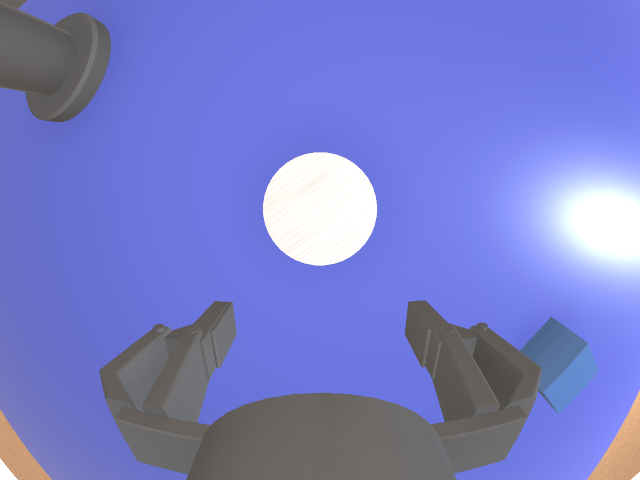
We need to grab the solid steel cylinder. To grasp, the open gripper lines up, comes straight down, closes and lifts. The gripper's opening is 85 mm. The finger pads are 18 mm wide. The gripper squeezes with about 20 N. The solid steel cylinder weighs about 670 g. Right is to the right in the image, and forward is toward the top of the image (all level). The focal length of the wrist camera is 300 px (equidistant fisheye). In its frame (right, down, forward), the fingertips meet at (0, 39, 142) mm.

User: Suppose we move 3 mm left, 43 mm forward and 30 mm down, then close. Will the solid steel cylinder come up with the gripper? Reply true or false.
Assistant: true
